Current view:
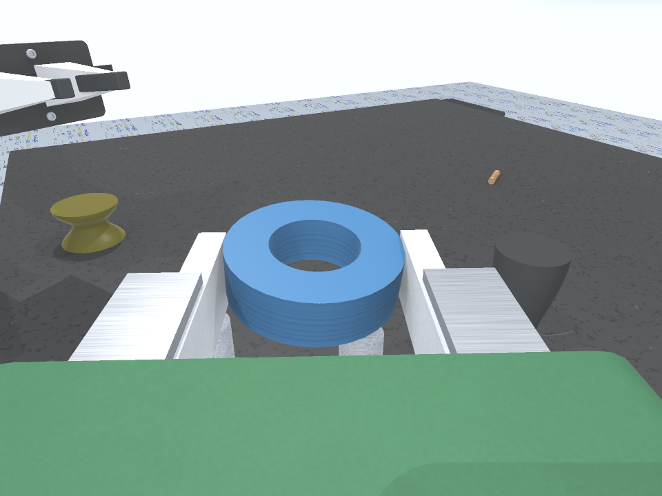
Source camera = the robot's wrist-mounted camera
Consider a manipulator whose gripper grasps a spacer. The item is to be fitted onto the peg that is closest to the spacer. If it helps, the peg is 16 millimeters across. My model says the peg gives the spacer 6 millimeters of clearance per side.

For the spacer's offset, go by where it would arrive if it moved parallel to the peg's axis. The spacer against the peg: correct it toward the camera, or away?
away
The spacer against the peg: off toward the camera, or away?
toward the camera
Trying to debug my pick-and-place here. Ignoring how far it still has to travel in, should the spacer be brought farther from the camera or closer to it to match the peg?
Farther
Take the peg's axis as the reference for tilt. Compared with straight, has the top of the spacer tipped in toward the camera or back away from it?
It has tipped 6 degrees in toward the camera.
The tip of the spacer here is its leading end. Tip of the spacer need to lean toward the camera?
Yes
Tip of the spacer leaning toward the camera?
No
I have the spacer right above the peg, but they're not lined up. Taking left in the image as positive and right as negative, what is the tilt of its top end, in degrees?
-4°
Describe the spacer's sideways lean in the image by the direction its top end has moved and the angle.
Right, 4°
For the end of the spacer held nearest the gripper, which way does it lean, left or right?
right
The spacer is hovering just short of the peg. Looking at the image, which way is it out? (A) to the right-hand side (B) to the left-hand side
B
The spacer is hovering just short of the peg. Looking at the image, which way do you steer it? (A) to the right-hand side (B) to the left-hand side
A
